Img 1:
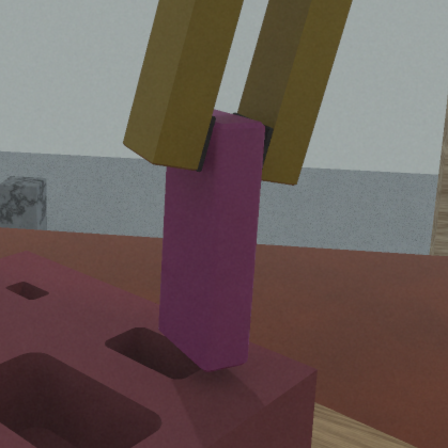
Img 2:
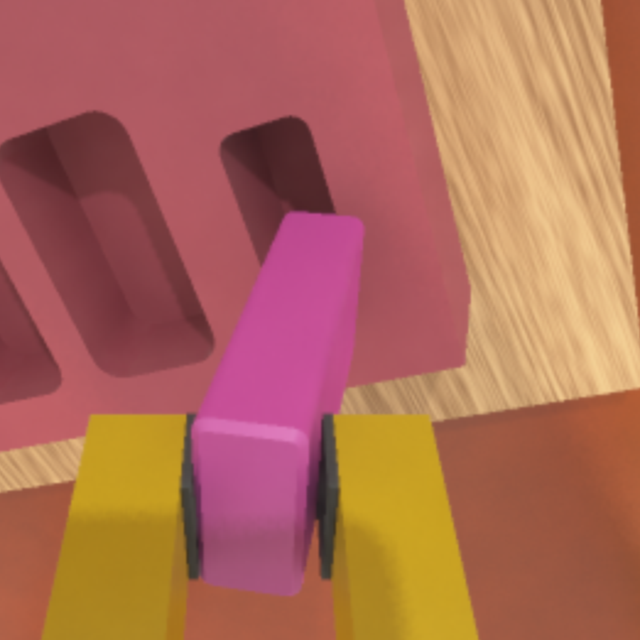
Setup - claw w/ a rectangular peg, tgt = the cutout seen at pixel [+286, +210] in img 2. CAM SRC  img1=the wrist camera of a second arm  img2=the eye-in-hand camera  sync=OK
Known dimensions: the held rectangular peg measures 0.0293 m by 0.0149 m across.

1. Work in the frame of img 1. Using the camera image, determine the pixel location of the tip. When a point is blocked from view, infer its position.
(200, 347)
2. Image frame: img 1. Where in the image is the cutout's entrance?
(157, 351)
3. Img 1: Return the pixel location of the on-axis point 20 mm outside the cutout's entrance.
(159, 289)
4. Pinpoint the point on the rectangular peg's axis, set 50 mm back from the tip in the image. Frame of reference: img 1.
(211, 180)
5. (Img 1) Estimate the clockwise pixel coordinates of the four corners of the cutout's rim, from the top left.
(99, 343), (139, 325), (217, 359), (178, 382)
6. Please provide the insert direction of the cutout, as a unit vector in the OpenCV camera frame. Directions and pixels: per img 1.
[-0.03, 0.97, 0.22]
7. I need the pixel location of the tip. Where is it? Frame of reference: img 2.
(320, 286)
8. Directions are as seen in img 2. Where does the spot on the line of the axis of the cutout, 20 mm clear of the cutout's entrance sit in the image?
(263, 255)
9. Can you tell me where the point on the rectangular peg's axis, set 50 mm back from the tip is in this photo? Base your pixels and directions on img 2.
(272, 438)
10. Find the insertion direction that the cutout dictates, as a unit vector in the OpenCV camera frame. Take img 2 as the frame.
[0.22, -0.62, 0.75]
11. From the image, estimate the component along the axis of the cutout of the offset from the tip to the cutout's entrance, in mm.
5.3 mm
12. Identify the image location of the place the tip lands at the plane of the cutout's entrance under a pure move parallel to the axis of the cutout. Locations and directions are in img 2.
(324, 273)
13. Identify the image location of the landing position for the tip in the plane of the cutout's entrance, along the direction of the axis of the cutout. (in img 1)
(200, 364)
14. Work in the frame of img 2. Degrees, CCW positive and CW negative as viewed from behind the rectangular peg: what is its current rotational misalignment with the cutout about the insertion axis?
-20.6°
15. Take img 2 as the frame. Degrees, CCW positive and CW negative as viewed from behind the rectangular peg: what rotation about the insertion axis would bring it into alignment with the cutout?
20.6°
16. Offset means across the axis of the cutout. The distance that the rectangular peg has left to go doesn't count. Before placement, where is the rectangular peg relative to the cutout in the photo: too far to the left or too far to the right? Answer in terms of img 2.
It's too far to the right.
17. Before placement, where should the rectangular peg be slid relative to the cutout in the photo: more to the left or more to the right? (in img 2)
It should be slid more to the left.
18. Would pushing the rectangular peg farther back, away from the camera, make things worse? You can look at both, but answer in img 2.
Yes
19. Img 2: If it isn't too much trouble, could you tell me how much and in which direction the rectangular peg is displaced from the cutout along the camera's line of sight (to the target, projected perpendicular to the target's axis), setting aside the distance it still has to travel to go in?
8.8 mm away from the camera
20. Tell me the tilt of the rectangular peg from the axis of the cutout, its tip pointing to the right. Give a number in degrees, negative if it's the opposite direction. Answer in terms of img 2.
-1.3
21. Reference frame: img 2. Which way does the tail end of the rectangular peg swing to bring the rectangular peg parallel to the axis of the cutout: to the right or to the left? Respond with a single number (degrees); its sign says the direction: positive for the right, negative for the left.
-1.3
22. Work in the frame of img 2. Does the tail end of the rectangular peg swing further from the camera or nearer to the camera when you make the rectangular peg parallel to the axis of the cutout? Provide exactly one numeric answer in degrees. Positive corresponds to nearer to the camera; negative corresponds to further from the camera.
-1.1
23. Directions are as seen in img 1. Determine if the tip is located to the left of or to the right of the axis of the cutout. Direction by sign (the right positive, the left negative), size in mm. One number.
+12.8
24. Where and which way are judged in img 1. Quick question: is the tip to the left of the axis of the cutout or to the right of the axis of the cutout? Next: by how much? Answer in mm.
right, 12.8 mm
